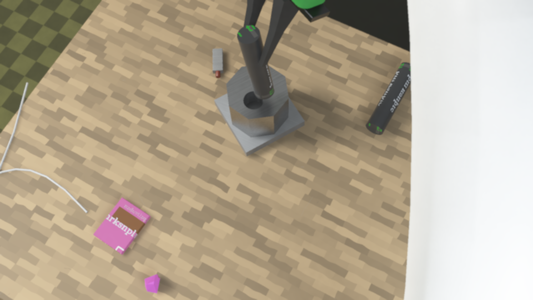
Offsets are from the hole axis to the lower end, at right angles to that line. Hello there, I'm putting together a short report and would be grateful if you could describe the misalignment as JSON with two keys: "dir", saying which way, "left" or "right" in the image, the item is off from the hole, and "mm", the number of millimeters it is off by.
{"dir": "right", "mm": 13.0}

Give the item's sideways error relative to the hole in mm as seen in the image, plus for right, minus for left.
+13.0 mm

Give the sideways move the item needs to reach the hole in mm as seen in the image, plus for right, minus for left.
-13.0 mm

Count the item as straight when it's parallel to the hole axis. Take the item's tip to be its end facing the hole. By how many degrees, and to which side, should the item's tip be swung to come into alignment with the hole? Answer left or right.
7 degrees, left

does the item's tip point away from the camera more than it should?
no

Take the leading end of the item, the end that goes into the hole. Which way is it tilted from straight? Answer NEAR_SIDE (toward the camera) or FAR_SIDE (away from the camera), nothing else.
NEAR_SIDE

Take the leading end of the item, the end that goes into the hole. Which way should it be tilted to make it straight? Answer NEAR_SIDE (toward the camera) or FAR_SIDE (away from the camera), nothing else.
FAR_SIDE
